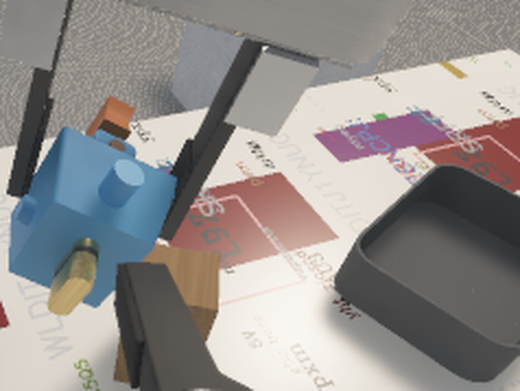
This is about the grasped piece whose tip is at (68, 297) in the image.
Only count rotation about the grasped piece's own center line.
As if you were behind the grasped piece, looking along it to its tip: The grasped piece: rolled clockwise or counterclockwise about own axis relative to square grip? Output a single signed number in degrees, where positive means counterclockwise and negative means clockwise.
11

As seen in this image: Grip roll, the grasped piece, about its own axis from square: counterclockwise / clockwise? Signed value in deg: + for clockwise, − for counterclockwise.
11
